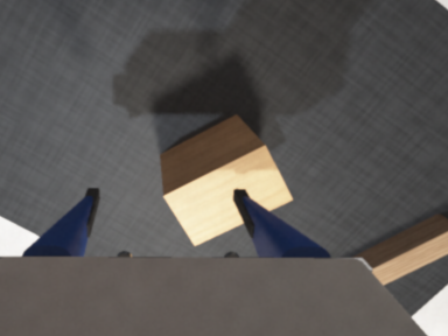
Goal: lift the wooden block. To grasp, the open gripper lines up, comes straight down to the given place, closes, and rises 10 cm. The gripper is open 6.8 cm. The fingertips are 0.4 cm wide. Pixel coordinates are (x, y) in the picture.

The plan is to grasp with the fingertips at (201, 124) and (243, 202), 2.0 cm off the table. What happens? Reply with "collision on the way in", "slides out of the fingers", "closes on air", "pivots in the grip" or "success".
success
